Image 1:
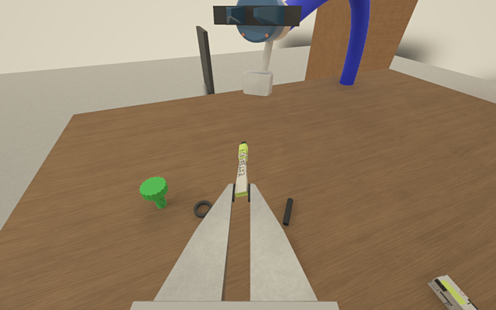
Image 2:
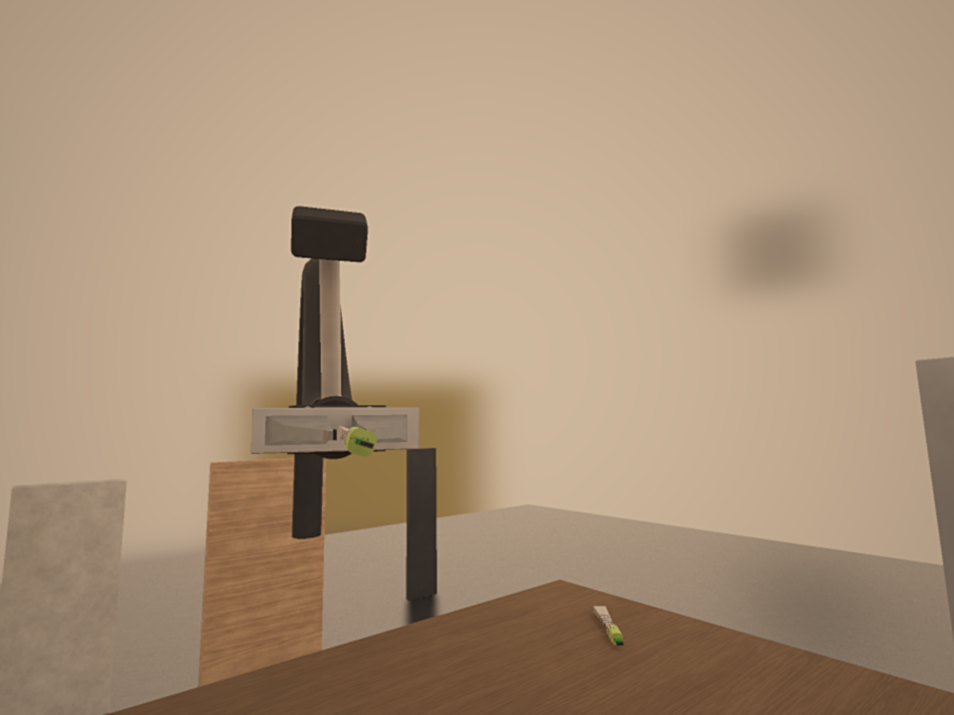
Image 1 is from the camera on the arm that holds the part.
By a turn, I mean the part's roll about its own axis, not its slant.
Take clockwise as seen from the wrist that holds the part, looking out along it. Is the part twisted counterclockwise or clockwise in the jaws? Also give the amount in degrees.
counterclockwise, 18°
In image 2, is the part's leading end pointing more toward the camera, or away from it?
toward
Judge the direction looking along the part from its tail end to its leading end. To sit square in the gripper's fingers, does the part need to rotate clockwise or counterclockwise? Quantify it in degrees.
clockwise, 18°
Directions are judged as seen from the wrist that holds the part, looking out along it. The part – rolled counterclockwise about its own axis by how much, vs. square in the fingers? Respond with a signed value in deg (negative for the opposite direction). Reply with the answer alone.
18
